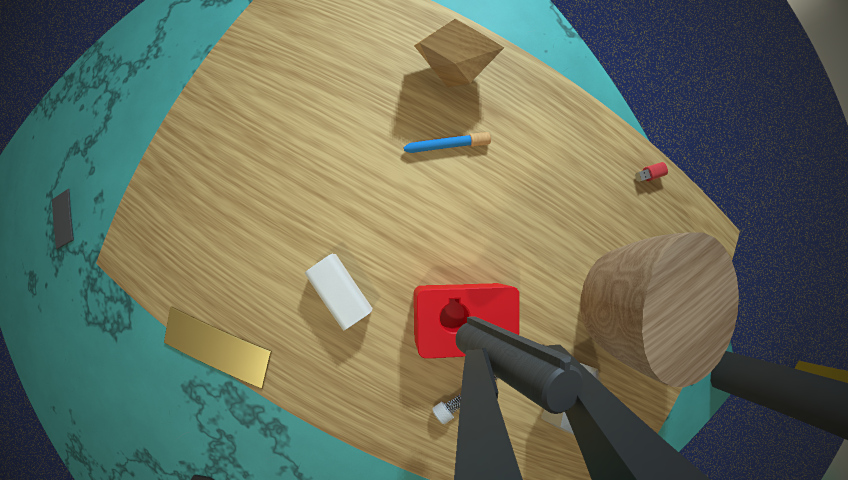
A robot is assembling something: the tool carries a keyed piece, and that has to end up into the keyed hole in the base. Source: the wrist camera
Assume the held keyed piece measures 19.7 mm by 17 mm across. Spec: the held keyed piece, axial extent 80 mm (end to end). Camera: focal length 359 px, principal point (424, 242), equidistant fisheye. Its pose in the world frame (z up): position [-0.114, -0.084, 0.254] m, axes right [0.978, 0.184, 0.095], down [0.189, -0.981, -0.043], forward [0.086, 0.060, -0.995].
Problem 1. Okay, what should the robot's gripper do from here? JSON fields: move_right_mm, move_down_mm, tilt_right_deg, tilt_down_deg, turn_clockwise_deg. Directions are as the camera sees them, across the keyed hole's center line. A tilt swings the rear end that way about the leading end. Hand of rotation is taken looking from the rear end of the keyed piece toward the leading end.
{"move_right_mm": -0.1, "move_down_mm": -3.0, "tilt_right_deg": -10, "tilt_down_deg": -1, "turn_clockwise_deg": 0}

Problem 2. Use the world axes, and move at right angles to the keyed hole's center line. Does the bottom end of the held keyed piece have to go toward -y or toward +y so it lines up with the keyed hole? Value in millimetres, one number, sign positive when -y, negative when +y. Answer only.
-2.9

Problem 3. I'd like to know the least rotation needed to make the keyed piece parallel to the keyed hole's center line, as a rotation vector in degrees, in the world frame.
[0, -10, 0]

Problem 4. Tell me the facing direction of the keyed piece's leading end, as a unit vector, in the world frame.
[-0.18, -0.01, -0.98]

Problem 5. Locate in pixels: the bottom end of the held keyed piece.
(469, 337)

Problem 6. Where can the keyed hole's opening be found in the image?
(454, 318)

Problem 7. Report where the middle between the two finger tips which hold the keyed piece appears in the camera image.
(512, 354)

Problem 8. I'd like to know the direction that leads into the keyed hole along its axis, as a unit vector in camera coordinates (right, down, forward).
[-0.10, 0.04, 0.99]

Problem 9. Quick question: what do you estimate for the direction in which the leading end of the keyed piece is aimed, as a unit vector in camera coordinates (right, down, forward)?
[-0.27, 0.02, 0.96]

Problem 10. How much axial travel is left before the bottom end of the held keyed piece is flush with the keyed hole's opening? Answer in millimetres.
Unclear when looking along the axis: roughly 32 to 56 mm. A side view would help.

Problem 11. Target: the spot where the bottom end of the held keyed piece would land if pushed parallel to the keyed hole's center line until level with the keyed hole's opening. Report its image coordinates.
(454, 322)
